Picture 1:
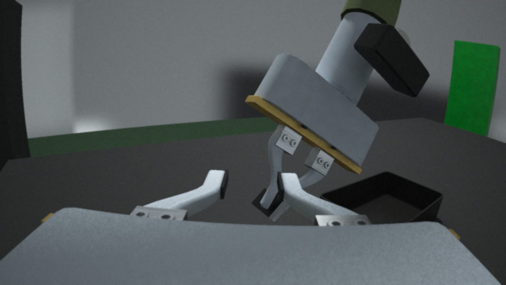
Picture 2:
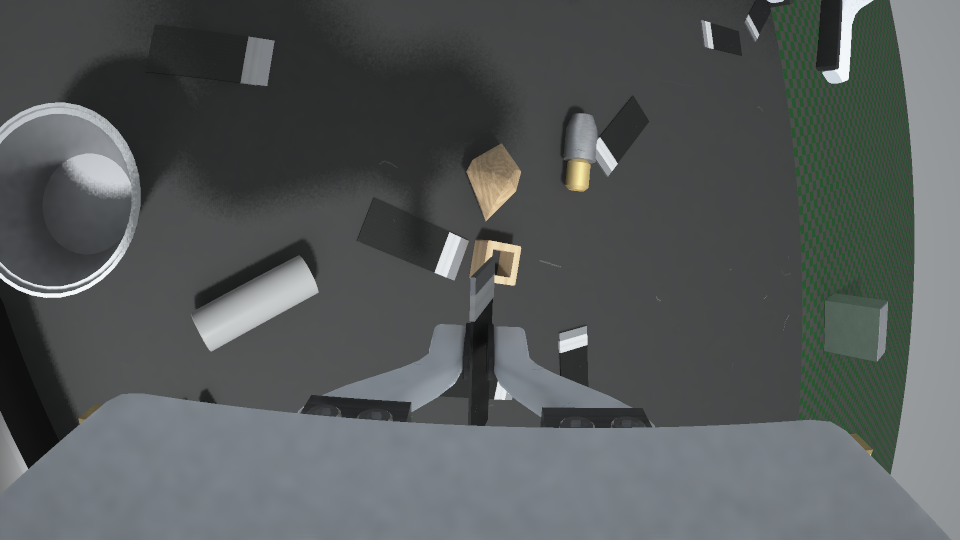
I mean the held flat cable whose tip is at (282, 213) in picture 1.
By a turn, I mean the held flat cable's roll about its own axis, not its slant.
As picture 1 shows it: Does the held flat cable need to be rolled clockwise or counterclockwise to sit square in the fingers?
Counterclockwise
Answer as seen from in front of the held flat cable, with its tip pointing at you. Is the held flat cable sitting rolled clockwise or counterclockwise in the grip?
Clockwise
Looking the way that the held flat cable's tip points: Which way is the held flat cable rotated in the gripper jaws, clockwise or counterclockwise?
Counterclockwise
